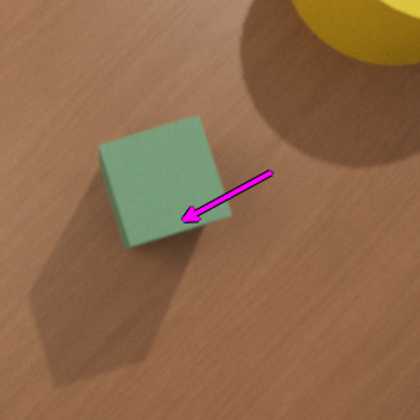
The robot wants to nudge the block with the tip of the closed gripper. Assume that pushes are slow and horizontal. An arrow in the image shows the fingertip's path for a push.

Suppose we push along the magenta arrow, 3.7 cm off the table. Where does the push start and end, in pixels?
From (270, 172) to (185, 219)

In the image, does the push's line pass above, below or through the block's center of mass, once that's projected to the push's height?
Below it

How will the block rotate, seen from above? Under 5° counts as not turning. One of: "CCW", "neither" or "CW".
CW
